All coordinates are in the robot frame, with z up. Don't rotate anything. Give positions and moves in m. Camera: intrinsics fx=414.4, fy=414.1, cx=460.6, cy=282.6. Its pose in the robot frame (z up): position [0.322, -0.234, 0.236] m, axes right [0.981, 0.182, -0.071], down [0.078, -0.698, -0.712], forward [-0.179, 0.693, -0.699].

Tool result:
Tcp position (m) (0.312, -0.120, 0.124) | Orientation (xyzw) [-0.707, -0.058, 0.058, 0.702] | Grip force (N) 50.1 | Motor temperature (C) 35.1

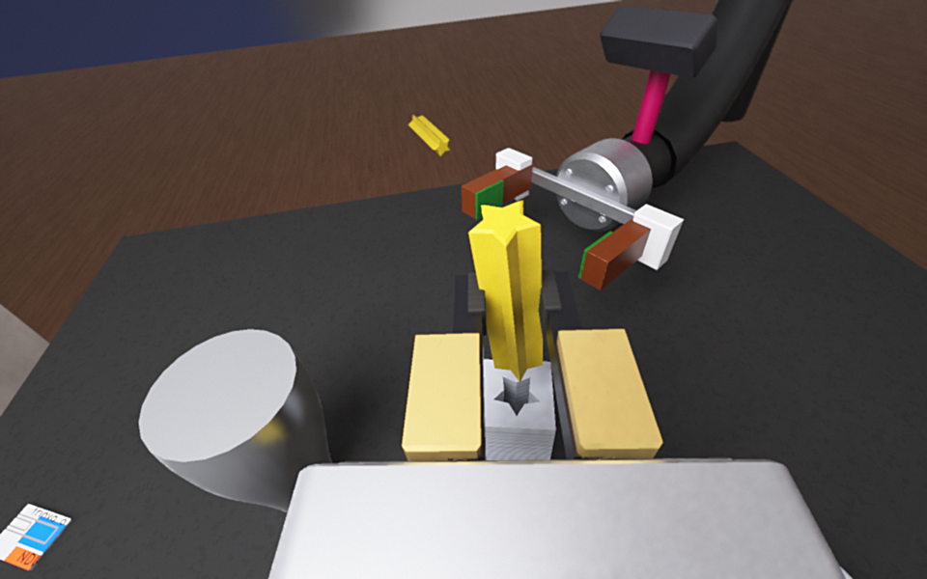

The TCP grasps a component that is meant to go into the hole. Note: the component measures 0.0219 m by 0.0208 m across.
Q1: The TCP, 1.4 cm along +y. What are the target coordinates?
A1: (0.312, -0.106, 0.124)
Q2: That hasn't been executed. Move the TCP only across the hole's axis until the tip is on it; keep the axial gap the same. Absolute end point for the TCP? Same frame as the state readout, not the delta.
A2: (0.312, -0.120, 0.124)
